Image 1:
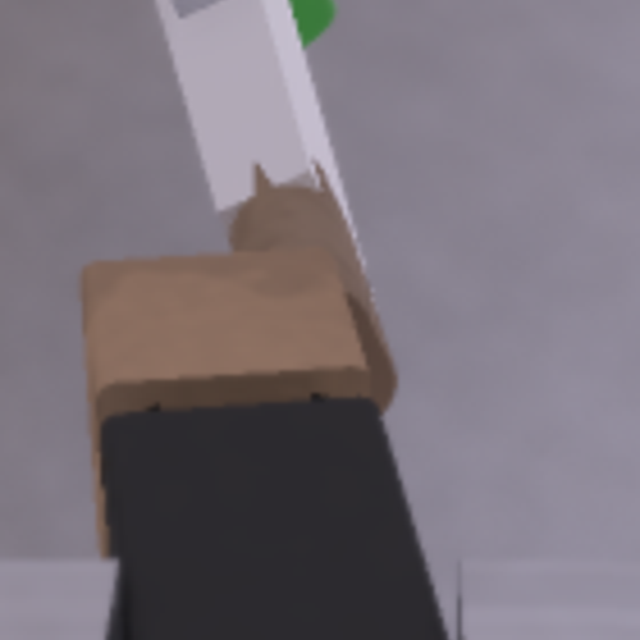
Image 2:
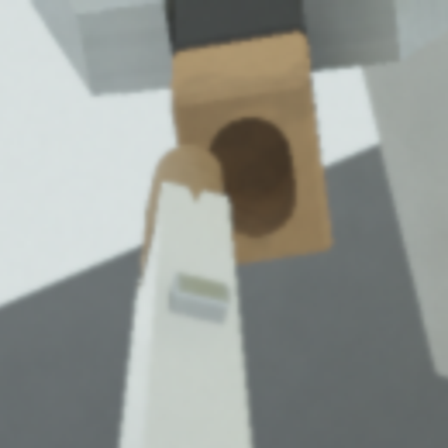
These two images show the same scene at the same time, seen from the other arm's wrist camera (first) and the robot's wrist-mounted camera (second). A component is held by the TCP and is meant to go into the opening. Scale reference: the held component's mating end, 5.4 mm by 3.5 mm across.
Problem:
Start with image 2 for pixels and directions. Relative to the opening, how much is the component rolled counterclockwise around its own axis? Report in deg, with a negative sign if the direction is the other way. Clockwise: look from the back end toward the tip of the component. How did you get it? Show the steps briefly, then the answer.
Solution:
Across its tip, its midline runs from (149, 188) to (217, 204)
Matched to the opening, that would run from (149, 201) to (217, 190)
So it's rolled about 23° clockwise
Answer: -23
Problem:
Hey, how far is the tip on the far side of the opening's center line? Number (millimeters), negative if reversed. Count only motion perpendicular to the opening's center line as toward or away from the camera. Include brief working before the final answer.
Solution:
Image 2: tip at (183, 196), opening at (252, 178)
Image 1: tip at (327, 362), opening at (211, 393)
Let g be the gap along the axis, d the offset away from image 2's camera, and s the offset to the right in image 2
s ≈ -3.5 mm
In image 2 it looks 0.7 mm out along the axis: 0.34 g + 0.94 d + 0.04 s = 0.7
In image 1 it looks 0.2 mm out along the axis: 0.48 g - 0.88 d - 0.01 s = 0.2
Solving: g = 1.2 mm, d = 0.5 mm
Answer: 0.5
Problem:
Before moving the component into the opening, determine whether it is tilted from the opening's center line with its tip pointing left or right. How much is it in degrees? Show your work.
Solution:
Tip at (183, 196)
20 mm back along its center line: (179, 361)
If it were straight, that would be at (177, 367)
The difference has a component of 2.4 px right
At about 23.64 px/mm, that's 2.4 / 23.64 = 0.1 mm
Its back end leans asin(0.1 / 20) = 0° that way
Answer: 0°
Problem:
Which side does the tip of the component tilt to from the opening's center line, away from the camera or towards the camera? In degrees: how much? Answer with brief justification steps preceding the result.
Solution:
If it were straight, the component would be seen about 20° from end-on
It's seen about 19° from end-on
Its back end leans 20 - 19 = 1° towards the camera, so its tip points away from the camera
Answer: 1° away
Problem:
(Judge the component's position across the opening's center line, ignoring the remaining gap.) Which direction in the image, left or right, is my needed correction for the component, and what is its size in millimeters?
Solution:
Right, 3.5 mm
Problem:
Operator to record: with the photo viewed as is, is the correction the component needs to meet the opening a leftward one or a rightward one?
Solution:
Rightward
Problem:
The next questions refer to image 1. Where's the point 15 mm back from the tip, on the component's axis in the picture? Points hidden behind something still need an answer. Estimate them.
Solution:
(265, 146)
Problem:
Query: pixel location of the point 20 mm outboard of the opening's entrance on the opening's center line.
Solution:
(154, 114)
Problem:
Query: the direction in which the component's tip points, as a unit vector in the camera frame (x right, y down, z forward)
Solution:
[0.15, 0.61, -0.78]
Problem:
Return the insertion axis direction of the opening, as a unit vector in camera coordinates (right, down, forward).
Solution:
[0.14, 0.60, -0.79]
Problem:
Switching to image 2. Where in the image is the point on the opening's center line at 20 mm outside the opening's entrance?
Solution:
(259, 344)
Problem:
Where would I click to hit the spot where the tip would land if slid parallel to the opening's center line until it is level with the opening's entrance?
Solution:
(183, 187)
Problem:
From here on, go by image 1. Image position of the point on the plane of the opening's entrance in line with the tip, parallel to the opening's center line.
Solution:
(333, 382)
